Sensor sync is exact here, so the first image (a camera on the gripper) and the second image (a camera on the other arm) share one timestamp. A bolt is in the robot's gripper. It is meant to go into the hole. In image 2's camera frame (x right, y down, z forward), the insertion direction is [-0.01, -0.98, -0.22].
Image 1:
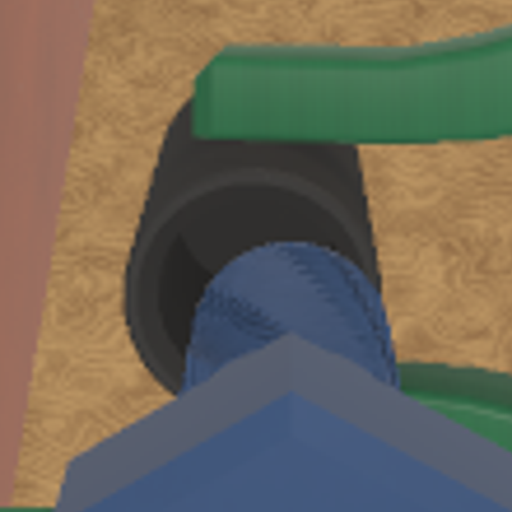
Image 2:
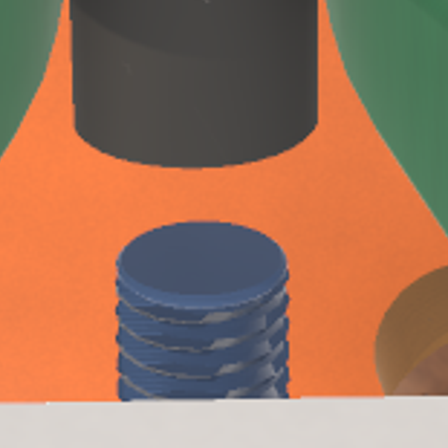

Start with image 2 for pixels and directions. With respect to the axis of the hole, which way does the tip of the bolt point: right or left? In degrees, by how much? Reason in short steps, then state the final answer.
Tip at [201, 256]
10 mm back along its center line: [202, 357]
If it were straight, that would be at [202, 357]
The difference has a component of 0.0 px right
At about 10.96 px/mm, that's 0.0 / 10.96 = 0.0 mm
Its back end leans asin(0.0 / 10) = 0° that way
So: 0°
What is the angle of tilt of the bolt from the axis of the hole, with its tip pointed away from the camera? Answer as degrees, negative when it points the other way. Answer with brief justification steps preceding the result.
Tip at [201, 256]
10 mm back along its center line: [202, 357]
If it were straight, that would be at [202, 357]
The difference has a component of 0.0 px closer to the camera
At about 5.77 px/mm, that's 0.0 / 5.77 = 0.0 mm
Its back end leans asin(0.0 / 10) = 0° that way
So: 0
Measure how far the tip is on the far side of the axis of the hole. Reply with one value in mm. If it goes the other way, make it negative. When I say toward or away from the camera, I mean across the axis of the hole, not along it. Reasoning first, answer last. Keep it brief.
Image 2: tip at [201, 256], hole at [195, 121]
Image 1: tip at [290, 335], hole at [252, 298]
Let g be the gap along the axis, d the offset away from image 2's camera, and s the offset to the right in image 2
s ≈ 0.4 mm
In image 2 it looks 12.0 mm out along the axis: 0.93 g - 0.37 d = 12.0
In image 1 it looks 3.2 mm across the axis (right is positive): -1.0 d + 0.05 s = 3.2
Solving: g = 11.6 mm, d = -3.2 mm
So: -3.2
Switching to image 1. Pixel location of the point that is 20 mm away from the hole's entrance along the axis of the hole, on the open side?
[249, 357]
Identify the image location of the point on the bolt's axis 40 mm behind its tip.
[292, 486]
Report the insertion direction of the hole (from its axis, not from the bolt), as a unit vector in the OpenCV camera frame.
[-0.01, -0.33, 0.94]
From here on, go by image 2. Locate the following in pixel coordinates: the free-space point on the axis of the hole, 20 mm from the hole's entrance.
[198, 323]
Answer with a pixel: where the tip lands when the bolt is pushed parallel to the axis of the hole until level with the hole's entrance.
[199, 134]
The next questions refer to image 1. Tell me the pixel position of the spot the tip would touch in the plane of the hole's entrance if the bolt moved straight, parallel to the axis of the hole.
[290, 302]
